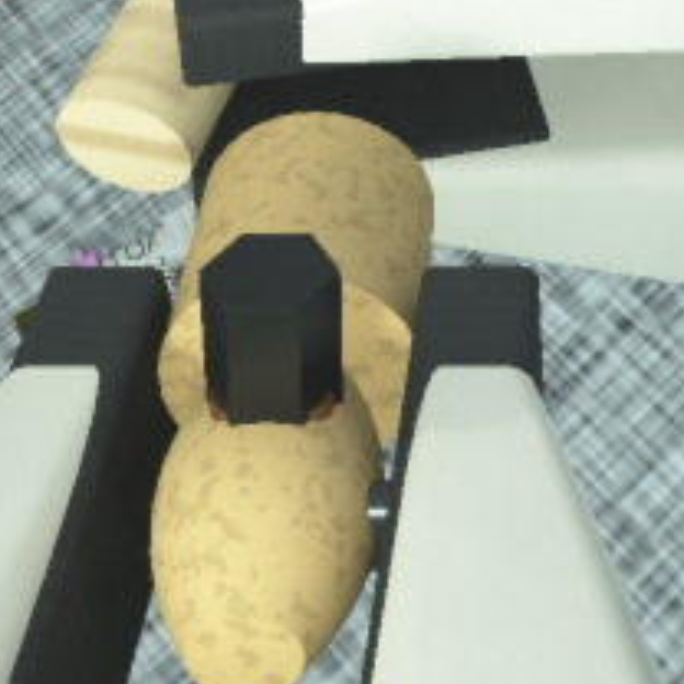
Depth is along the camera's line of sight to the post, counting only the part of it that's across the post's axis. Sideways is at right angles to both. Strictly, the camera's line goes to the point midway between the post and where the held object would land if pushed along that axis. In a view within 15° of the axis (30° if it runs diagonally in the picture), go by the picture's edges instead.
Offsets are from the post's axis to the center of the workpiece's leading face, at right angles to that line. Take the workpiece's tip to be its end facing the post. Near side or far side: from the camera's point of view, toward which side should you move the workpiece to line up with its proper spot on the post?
Far side
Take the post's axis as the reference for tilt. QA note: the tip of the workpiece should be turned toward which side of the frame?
Right
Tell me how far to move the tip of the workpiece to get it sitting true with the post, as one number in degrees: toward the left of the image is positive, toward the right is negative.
-7°
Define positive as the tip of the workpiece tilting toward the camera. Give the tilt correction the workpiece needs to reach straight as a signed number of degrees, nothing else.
21
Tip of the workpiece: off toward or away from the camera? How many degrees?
Away, 21°
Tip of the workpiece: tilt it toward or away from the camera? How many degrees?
Toward, 21°
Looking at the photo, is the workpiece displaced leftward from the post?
No
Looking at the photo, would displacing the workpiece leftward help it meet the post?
Yes
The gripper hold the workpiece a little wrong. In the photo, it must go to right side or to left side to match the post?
Left side
